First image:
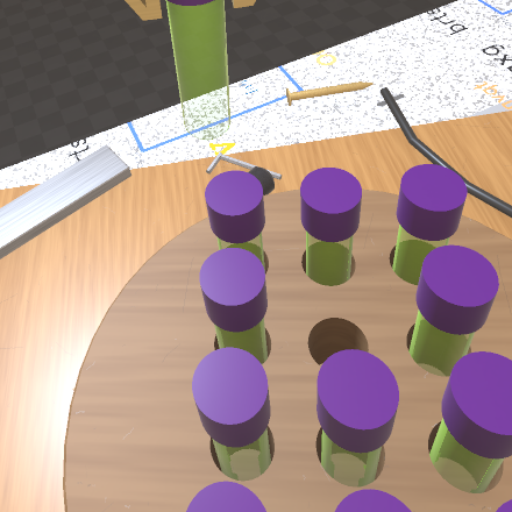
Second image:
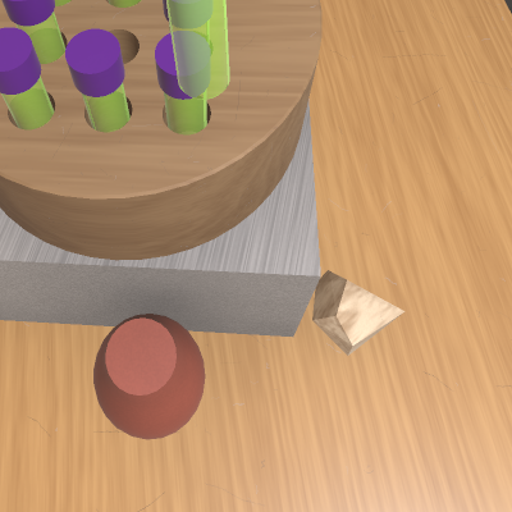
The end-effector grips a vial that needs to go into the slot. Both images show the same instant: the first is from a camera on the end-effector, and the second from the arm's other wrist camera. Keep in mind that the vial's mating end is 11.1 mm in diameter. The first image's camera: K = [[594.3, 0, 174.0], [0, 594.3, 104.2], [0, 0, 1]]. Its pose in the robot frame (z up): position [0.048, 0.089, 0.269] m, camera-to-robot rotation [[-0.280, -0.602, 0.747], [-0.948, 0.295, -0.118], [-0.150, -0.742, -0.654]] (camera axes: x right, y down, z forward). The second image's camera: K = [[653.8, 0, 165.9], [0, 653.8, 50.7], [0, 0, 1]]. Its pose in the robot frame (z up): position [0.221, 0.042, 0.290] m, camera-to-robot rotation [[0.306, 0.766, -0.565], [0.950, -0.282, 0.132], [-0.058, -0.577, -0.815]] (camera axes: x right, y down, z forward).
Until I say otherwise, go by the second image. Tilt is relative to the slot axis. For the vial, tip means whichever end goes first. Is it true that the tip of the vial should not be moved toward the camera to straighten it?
Yes
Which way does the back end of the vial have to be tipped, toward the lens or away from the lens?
Toward the lens
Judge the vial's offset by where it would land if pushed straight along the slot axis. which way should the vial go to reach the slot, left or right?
left
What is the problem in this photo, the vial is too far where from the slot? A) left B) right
B
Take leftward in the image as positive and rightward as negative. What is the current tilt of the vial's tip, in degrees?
-2°
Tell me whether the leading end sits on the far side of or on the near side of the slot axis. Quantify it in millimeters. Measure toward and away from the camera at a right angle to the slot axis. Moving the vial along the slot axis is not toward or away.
39.7 mm to the near side
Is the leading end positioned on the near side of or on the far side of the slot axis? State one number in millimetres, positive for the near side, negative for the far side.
39.7
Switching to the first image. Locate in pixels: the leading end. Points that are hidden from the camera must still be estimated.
(207,123)
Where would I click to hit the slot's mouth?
(337,344)
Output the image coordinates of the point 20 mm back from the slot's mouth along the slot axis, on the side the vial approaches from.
(340,298)
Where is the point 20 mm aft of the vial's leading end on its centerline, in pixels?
(201,63)
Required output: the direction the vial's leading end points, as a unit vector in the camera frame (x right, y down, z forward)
[0.10, 0.66, 0.74]
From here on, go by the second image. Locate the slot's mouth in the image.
(116,47)
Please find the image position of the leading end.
(204,80)
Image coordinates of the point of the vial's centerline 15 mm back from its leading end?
(199,32)
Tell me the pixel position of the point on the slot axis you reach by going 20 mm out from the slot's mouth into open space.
(108,4)
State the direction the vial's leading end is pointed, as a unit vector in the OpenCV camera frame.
[0.10, 0.66, 0.74]
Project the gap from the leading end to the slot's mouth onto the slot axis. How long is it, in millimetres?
37.9 mm
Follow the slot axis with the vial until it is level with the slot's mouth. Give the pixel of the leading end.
(205,159)
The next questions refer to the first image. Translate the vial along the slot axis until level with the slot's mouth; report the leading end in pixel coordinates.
(222,221)
